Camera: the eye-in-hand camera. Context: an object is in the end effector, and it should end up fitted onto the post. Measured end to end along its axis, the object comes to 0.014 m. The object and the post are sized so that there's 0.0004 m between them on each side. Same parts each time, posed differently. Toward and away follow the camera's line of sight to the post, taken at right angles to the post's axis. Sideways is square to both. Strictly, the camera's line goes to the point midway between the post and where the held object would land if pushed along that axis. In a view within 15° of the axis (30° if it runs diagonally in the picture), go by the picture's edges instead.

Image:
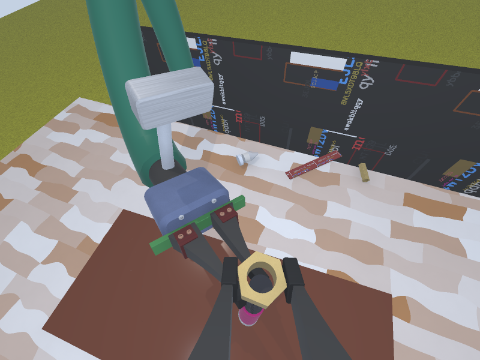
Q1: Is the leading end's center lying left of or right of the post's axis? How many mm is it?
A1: left, 1.9 mm

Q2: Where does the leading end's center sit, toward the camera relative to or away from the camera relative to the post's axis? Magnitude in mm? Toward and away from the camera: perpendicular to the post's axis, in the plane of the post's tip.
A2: toward, 1.1 mm

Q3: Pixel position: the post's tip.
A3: [261, 286]

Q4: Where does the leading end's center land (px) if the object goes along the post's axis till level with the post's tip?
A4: [257, 286]

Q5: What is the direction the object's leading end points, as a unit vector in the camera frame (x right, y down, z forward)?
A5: [0.00, 0.59, 0.81]

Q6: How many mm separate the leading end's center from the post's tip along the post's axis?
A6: 9.2 mm

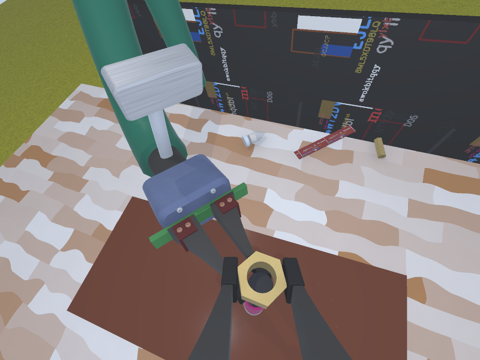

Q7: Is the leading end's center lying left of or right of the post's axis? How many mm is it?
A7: left, 0.3 mm

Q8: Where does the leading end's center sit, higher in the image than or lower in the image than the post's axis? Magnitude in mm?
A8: higher, 1.6 mm

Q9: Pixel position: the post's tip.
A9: [260, 284]

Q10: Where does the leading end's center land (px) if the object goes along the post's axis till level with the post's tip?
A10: [259, 281]

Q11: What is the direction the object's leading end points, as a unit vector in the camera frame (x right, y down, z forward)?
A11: [0.00, 0.59, 0.81]

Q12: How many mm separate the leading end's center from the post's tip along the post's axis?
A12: Hard to tell when looking along the axis: about 0 to 4 mm. A side view would help.
